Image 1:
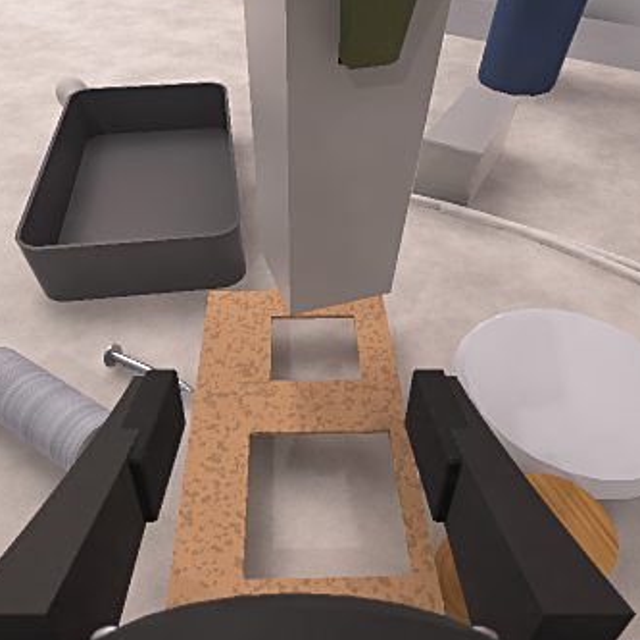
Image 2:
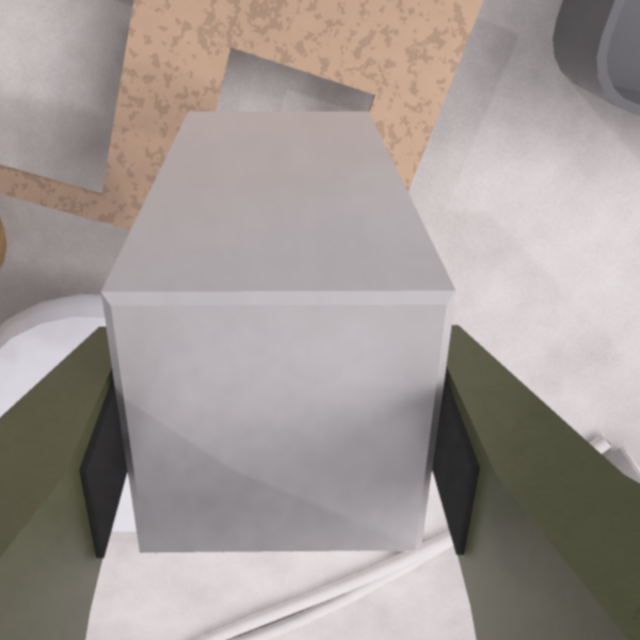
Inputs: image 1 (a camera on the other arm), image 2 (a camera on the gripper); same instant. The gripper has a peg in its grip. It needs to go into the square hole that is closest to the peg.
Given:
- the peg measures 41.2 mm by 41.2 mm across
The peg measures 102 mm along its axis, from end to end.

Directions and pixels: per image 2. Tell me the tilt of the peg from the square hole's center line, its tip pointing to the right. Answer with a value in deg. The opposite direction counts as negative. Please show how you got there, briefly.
Tip at (279, 199)
50 mm back along its center line: (279, 281)
If it were straight, that would be at (279, 282)
The difference has a component of 0.3 px to the left
At about 5.31 px/mm, that's 0.3 / 5.31 = 0.1 mm
Its back end leans asin(0.1 / 50) = 0° that way
Answer: 0

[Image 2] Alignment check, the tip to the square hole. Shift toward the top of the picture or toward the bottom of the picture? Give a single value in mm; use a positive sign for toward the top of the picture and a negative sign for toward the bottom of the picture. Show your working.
Tip at (279, 199), square hole at (282, 146)
Gap along the axis ≈ 44.7 mm
Pushed straight in, it lands at (278, 152)
Its miss has a component of 5.7 px toward the bottom of the picture
Scale that way ≈ 3.49 px/mm
Offset = 5.7 / 3.49 = 1.6 mm
Answer: 1.6

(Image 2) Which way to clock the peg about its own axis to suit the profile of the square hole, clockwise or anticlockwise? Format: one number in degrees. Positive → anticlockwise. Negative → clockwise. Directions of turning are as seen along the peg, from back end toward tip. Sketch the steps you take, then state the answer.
Across its tip, its midline runs from (199, 199) to (358, 199)
Matched to the square hole, that would run from (201, 176) to (353, 221)
So it's rolled about 17° anticlockwise
Answer: -17
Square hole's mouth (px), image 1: (314, 346)
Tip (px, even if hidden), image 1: (322, 273)
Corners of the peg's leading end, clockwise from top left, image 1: (264, 254), (349, 237), (386, 293), (292, 315)
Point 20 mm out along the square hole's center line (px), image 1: (316, 316)
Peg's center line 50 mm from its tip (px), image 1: (329, 150)
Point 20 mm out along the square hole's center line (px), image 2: (283, 165)
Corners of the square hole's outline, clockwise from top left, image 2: (230, 47), (375, 94), (328, 233), (195, 194)
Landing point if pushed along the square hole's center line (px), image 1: (318, 346)

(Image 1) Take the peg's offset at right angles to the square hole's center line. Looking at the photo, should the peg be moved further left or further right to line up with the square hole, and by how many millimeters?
Further left, 1.9 mm

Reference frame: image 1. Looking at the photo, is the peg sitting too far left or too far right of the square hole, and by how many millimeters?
Too far right, 1.9 mm
